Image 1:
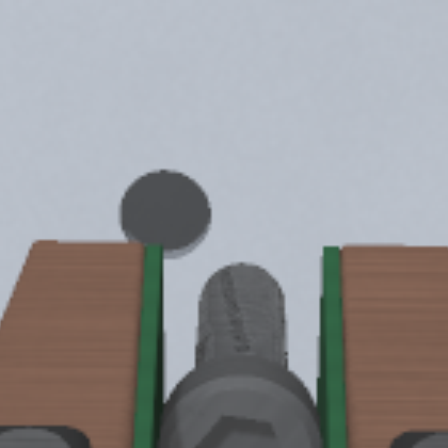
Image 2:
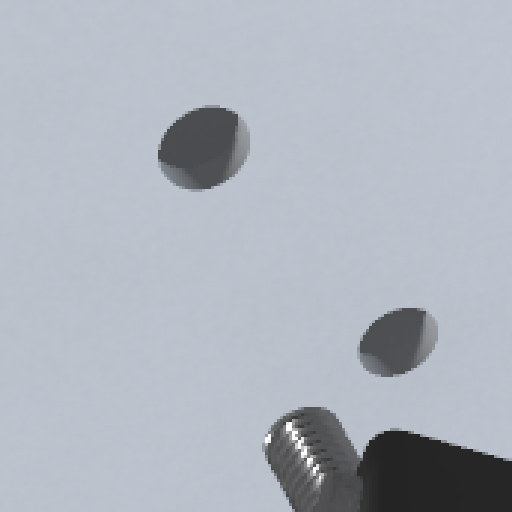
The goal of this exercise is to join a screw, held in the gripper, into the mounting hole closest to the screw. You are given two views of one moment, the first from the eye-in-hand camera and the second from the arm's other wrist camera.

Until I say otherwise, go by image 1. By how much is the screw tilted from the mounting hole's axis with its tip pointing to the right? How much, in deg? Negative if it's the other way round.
0
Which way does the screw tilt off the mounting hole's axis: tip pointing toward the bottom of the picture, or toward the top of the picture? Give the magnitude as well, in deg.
0 deg
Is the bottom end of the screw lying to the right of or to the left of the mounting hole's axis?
right
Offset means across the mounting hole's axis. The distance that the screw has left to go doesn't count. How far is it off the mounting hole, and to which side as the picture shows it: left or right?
6.2 mm to the right
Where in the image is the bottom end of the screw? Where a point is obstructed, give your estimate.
(242, 302)
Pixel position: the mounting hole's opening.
(165, 215)
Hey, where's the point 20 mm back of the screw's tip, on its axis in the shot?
(241, 388)
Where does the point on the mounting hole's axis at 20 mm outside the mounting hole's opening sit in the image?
(155, 278)
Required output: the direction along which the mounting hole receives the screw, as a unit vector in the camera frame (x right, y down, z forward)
[-0.02, -0.30, 0.95]
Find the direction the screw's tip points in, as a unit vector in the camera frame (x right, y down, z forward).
[-0.02, -0.30, 0.95]
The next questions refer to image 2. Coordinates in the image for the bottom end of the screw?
(301, 437)
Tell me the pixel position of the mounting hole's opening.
(204, 148)
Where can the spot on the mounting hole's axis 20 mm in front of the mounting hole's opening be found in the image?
(294, 309)
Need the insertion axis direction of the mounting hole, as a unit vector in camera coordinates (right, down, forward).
[-0.39, -0.70, 0.59]
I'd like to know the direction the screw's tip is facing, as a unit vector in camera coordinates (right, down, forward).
[-0.39, -0.70, 0.59]
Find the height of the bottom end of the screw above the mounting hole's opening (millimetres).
26.5
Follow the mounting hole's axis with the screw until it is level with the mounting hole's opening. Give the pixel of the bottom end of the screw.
(185, 217)
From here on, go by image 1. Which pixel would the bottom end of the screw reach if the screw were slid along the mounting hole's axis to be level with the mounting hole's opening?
(243, 215)
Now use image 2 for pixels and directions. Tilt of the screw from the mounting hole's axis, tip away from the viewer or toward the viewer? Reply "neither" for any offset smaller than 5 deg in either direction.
neither
